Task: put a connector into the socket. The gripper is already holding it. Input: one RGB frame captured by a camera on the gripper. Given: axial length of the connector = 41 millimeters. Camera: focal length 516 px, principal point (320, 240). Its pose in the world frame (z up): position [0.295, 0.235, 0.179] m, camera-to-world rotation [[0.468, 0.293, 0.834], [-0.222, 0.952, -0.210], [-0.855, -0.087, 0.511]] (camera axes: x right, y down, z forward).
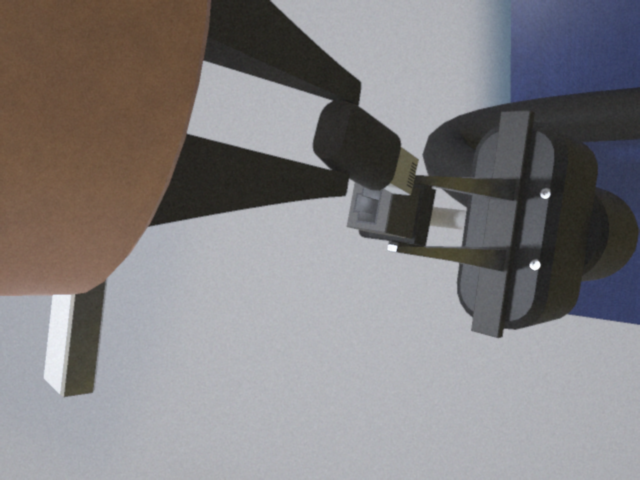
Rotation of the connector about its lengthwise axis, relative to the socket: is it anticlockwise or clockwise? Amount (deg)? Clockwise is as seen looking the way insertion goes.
0°
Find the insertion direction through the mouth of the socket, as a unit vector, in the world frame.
[0.96, -0.19, -0.20]
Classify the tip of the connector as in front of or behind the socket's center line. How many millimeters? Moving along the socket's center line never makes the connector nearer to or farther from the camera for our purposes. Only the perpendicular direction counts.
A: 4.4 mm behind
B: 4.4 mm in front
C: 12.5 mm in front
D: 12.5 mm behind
C
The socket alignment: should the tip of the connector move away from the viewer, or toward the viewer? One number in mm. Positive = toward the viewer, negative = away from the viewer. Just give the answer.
-12.5
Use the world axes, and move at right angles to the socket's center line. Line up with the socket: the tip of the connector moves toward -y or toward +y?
+y
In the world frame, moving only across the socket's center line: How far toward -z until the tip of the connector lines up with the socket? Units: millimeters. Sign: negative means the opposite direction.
-14.9
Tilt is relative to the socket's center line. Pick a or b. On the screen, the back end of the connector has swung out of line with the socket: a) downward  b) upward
b
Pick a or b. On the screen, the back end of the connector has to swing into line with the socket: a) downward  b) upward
a
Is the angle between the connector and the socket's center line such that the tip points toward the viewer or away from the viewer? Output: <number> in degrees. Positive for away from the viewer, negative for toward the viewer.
+2
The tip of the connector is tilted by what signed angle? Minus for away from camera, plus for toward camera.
-2°
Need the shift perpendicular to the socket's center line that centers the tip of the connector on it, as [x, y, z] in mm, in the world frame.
[4.6, 7.7, 14.9]
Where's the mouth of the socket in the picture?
(369, 204)
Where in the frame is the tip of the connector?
(406, 176)
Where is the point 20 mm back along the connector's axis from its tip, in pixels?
(373, 155)
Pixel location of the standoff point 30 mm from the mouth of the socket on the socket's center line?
(309, 186)
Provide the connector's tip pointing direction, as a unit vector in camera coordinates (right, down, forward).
[0.60, 0.21, 0.77]
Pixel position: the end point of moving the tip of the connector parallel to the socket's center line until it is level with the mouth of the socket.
(410, 178)
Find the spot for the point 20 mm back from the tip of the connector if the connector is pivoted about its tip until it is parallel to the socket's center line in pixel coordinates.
(368, 162)
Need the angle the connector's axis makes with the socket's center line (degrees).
6°
